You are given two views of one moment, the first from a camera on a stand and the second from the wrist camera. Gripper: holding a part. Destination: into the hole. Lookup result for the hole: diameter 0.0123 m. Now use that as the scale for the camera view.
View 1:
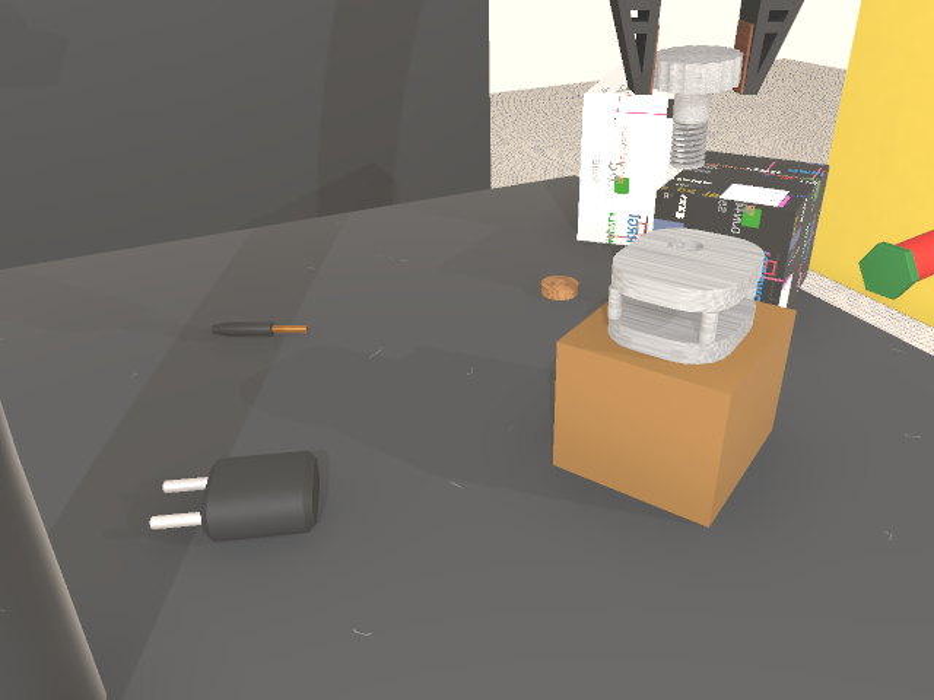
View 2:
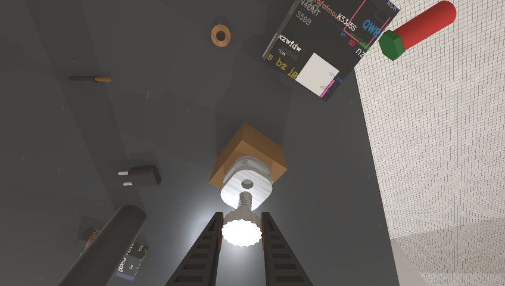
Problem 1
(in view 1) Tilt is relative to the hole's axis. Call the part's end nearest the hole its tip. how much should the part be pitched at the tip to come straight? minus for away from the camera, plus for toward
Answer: +3°
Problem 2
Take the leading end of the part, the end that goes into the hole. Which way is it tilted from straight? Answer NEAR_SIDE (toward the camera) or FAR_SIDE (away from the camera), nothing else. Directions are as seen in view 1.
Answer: FAR_SIDE
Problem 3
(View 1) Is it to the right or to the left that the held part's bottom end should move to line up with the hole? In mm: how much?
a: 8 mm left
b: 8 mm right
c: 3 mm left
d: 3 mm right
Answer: d
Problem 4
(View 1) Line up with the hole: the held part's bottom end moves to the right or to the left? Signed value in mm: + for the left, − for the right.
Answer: -3
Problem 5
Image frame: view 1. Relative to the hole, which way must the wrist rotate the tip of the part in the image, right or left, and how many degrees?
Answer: Left, 2 degrees
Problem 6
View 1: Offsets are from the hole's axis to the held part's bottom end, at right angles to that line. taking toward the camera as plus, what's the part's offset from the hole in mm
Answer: -8 mm
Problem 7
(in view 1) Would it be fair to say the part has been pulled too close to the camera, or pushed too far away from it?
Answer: pushed
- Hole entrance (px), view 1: (685, 245)
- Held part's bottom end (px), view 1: (686, 164)
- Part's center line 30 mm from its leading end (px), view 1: (694, 75)
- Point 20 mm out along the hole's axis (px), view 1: (692, 190)
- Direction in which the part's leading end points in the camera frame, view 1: [0.07, 0.85, 0.53]
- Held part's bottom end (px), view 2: (245, 196)
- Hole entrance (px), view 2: (247, 184)
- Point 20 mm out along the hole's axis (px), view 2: (246, 198)
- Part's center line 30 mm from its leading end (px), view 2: (242, 225)
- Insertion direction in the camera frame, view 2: [0.03, -0.44, 0.90]
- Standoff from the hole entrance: 27 mm
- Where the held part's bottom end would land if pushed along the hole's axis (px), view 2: (246, 177)
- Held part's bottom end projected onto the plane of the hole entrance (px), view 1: (678, 236)
